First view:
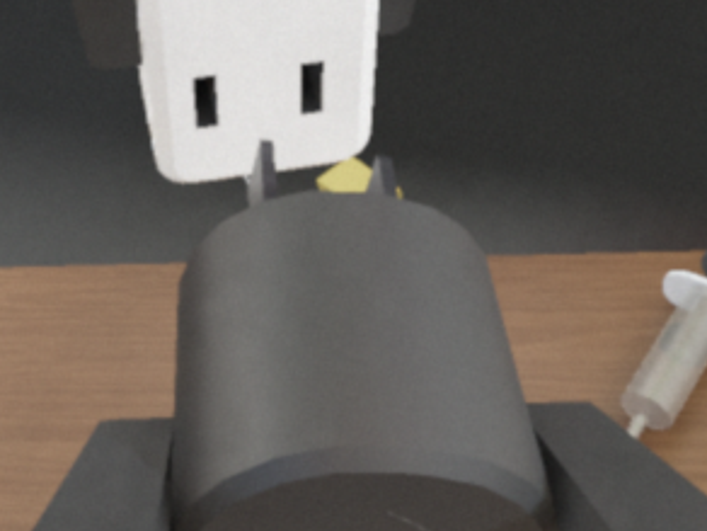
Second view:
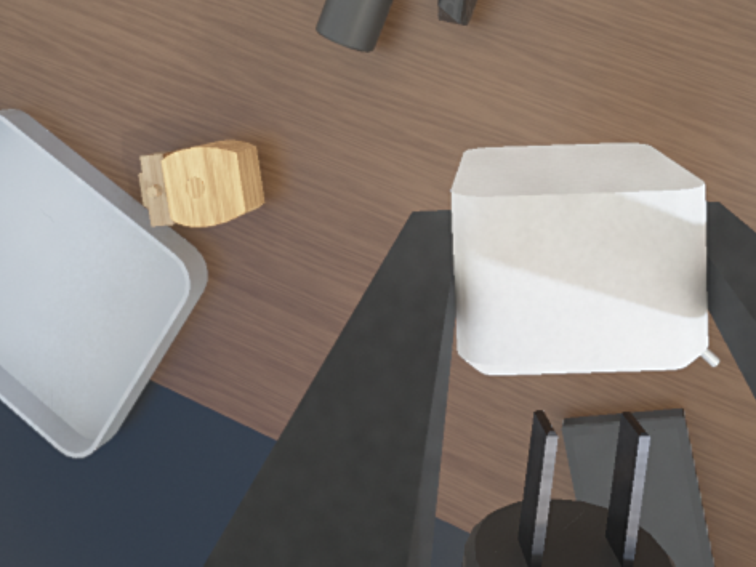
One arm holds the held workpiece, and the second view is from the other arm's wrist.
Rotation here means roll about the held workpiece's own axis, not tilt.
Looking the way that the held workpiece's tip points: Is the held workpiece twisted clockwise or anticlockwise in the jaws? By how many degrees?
clockwise, 13 degrees

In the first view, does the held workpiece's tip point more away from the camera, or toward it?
away

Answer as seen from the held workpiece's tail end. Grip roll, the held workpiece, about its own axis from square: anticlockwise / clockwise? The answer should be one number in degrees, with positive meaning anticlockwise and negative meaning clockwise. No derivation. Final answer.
-13
